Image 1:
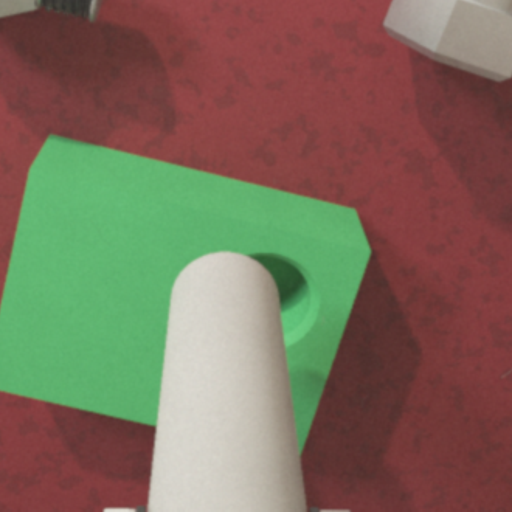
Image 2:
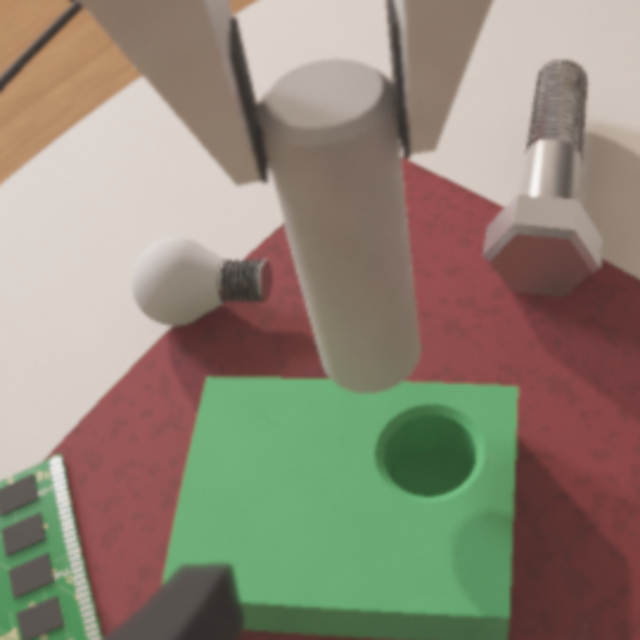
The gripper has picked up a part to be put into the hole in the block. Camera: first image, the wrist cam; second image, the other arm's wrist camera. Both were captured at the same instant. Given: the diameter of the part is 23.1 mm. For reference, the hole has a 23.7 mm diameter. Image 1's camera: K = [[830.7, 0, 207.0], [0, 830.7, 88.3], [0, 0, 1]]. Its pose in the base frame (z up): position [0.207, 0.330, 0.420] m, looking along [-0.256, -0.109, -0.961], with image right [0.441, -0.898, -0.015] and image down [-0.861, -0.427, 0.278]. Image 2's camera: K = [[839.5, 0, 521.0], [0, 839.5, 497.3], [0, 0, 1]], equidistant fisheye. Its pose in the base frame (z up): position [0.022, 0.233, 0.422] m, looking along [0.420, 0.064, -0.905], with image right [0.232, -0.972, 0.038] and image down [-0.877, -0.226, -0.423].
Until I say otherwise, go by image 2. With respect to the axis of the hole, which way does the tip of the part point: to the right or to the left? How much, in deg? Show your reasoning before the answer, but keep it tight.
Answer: Tip at (372, 356)
50 mm back along its center line: (343, 206)
If it were straight, that would be at (343, 206)
The difference has a component of 0.0 px to the left
At about 5.35 px/mm, that's 0.0 / 5.35 = 0.0 mm
Its rear end leans asin(0.0 / 50) = 0° that way
Answer: 0°
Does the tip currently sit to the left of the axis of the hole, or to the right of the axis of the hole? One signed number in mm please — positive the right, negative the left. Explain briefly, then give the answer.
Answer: Tip at (372, 356), hole at (429, 451)
Gap along the axis ≈ 23.1 mm
Pushed straight in, it lands at (382, 407)
Its miss has a component of 39.5 px to the left
Scale that way ≈ 3.93 px/mm
Offset = 39.5 / 3.93 = 10.1 mm
Answer: -10.1
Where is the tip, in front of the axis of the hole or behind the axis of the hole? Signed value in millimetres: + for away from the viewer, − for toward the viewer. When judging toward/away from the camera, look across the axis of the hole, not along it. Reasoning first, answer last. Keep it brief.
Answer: Image 2: tip at (372, 356), hole at (429, 451)
Image 1: tip at (225, 296), hole at (263, 302)
Let g be the gap along the axis, d the offset away from image 2's camera, and s the offset to the right in image 2
s ≈ -10.1 mm
In image 2 it looks 23.8 mm out along the axis: 0.48 g + 0.88 d + 0.04 s = 23.8
In image 1 it looks -2.1 mm out along the axis: 0.51 g - 0.85 d + 0.1 s = -2.1
Solving: g = 22.9 mm, d = 15.0 mm
Answer: +15.0
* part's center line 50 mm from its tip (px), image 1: (226, 458)
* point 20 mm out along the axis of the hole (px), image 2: (424, 410)
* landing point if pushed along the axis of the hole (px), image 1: (224, 247)
